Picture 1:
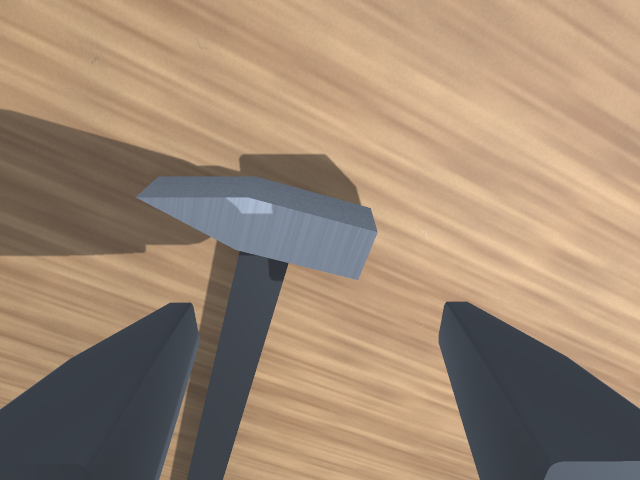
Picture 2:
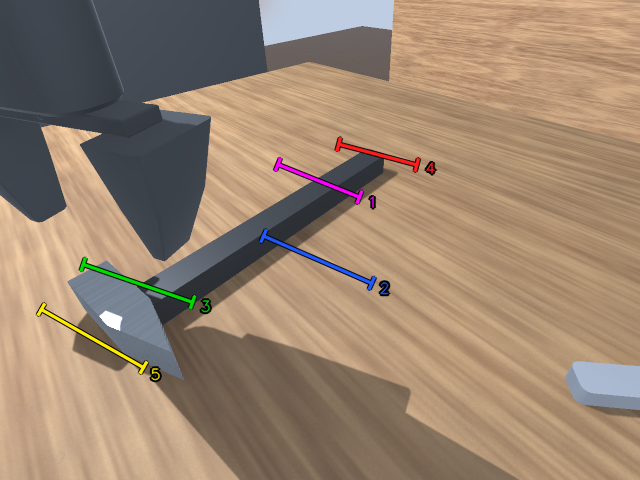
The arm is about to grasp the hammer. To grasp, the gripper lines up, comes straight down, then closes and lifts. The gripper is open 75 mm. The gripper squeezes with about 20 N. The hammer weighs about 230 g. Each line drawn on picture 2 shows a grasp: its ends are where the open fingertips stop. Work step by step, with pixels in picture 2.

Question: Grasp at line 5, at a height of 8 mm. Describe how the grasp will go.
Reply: Open fingertips: (41, 309) and (143, 367)
Way in: a finger hits the hammer at (151, 342).
Answer: A finger hits the hammer on the way in.
